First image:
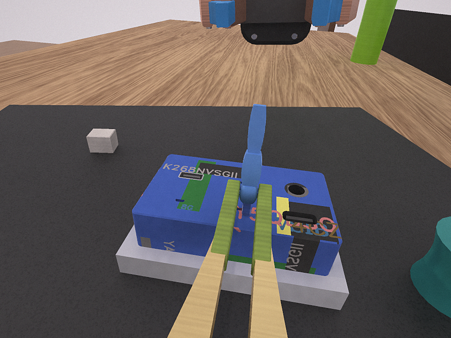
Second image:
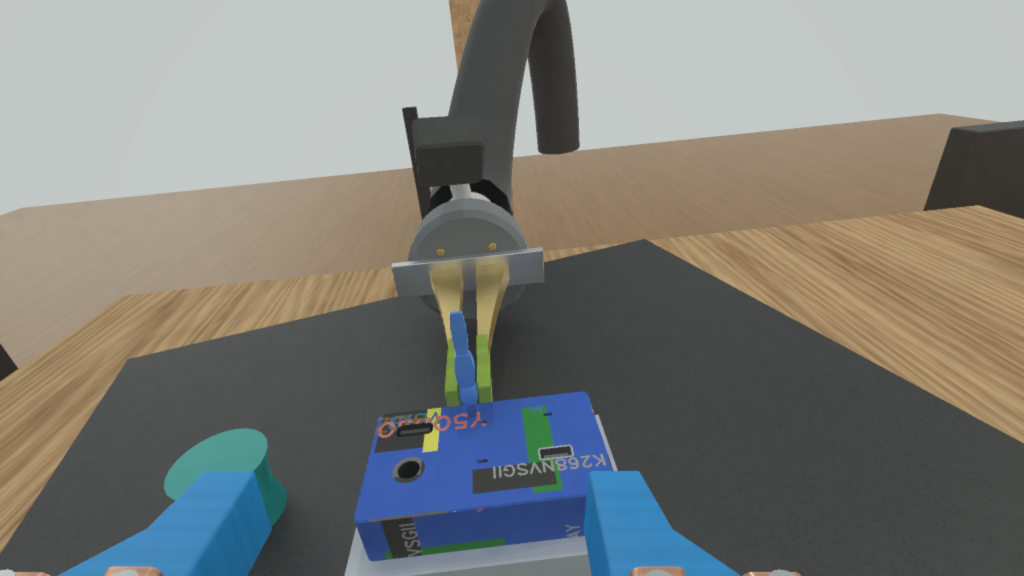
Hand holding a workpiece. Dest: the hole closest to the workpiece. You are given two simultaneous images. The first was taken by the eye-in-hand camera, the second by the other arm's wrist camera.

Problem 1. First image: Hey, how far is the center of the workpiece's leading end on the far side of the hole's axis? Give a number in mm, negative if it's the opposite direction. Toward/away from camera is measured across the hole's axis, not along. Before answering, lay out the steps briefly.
The first image: bottom at (245, 215), hole at (238, 208)
The second image: bottom at (472, 416), hole at (481, 422)
Let g be the gap along the axis, d the offset away from the first image's camera, and s the offset to the right in the first image
s ≈ 3.8 mm
In the first image it looks -2.5 mm out along the axis: 0.75 g + 0.66 d - 0.01 s = -2.5
In the second image it looks 2.9 mm out along the axis: 0.74 g - 0.68 d + 0.04 s = 2.9
Solving: g = 0.1 mm, d = -3.9 mm
Answer: -3.9
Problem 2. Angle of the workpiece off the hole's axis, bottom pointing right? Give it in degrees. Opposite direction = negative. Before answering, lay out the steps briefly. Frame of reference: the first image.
Bottom at (245, 215)
50 mm back along its center line: (258, 115)
If it were straight, that would be at (258, 115)
The difference has a component of 0.0 px left
At about 2.7 px/mm, that's 0.0 / 2.7 = 0.0 mm
Its tail end leans asin(0.0 / 50) = 0° that way
Answer: 0
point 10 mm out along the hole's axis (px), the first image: (240, 192)
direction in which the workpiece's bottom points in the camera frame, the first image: [-0.05, 0.83, 0.55]
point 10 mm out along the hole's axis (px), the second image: (478, 404)
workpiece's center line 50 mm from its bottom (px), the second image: (457, 321)
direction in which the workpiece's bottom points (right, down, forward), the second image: [0.09, 0.88, 0.47]
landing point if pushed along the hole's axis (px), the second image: (472, 417)
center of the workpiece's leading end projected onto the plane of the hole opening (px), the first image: (245, 215)
